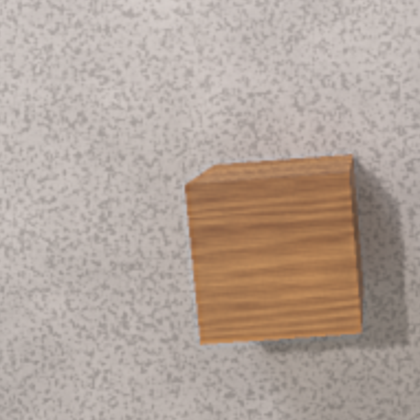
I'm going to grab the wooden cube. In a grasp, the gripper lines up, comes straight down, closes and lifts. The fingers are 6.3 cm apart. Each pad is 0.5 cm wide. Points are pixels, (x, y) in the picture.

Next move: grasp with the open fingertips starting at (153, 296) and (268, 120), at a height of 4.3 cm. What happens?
It slips out as the fingers close.
